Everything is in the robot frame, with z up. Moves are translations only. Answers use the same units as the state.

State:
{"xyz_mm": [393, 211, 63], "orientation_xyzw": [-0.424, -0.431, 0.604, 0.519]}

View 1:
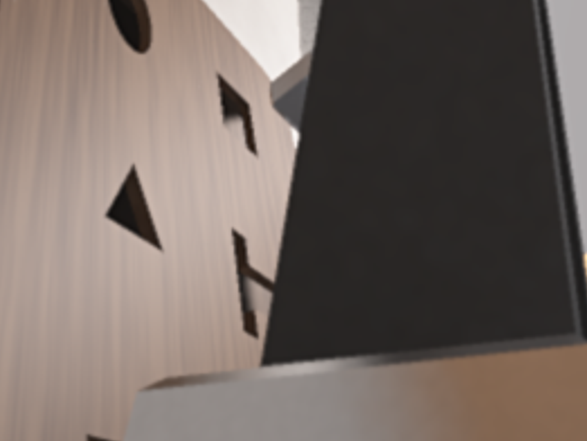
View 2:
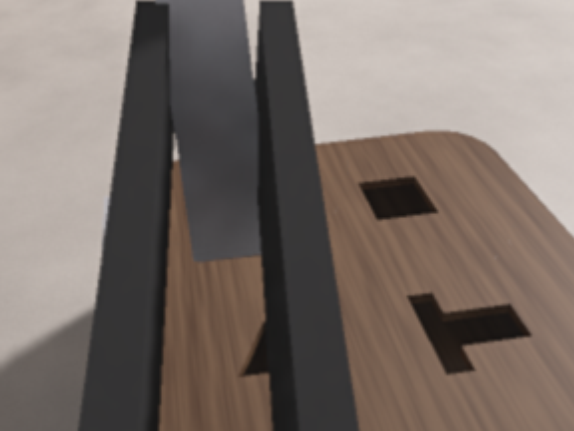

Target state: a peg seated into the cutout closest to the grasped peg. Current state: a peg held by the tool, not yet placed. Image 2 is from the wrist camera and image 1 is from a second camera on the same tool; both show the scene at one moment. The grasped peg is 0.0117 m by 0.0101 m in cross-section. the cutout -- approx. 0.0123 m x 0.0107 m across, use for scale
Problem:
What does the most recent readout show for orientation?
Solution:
[-0.424, -0.431, 0.604, 0.519]

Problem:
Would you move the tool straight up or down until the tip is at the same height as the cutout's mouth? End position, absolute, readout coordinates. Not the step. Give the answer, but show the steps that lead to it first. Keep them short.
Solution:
Now at [393, 211, 63]
Move by [0, 0, -23]
x: 393 + 0 = 393
y: 211 + 0 = 211
z: 63 - 23 = 40
=> [393, 211, 40]
